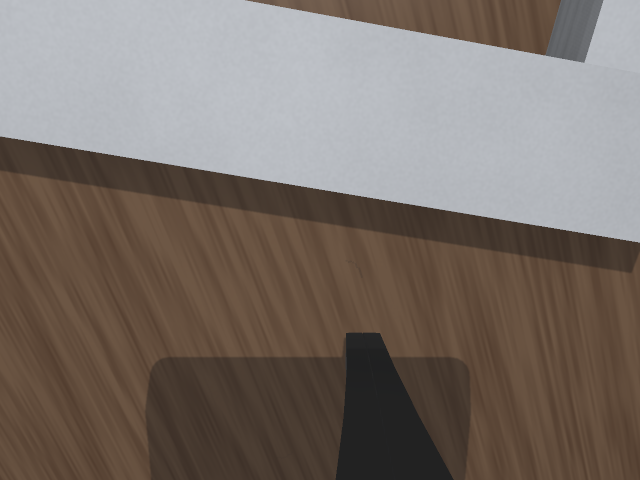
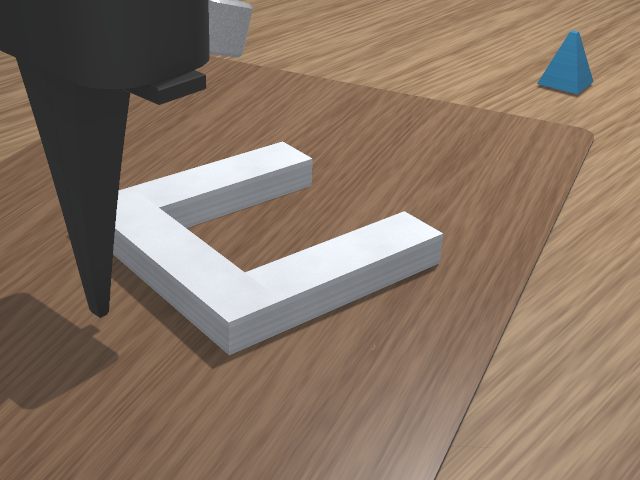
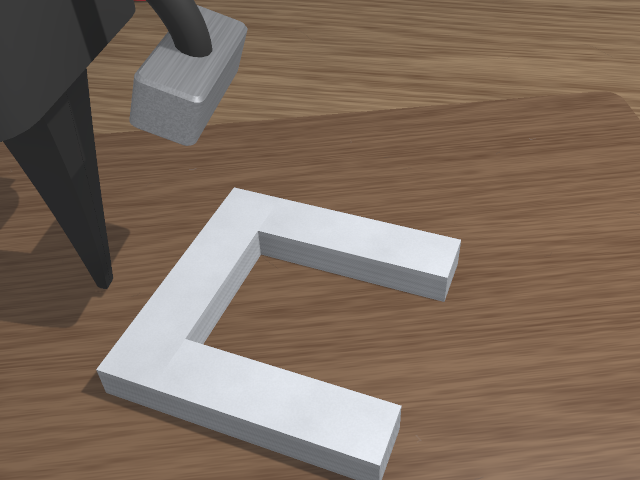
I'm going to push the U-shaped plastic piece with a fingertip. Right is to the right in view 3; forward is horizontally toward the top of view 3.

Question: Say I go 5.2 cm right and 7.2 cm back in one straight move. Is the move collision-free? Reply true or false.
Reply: false
